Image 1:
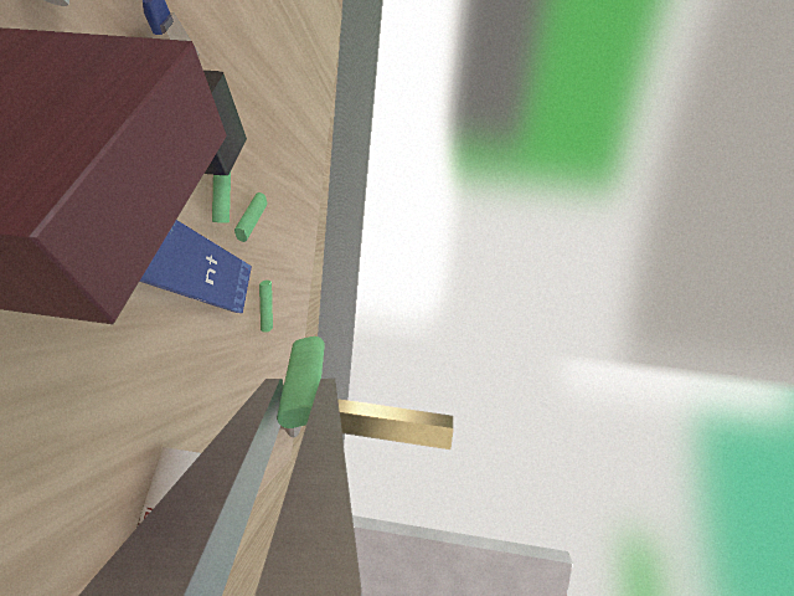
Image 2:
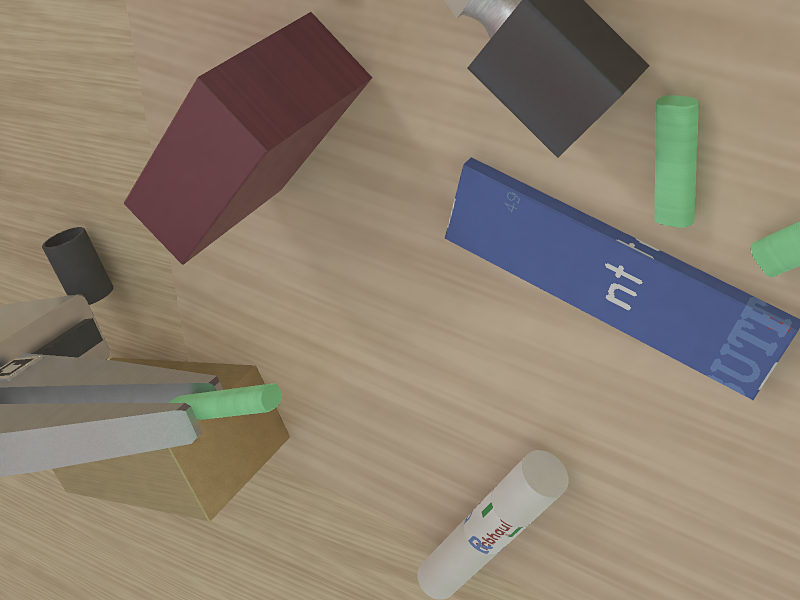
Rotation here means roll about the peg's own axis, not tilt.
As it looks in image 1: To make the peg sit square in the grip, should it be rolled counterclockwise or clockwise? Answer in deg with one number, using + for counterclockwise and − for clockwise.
-11
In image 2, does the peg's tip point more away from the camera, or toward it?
Toward
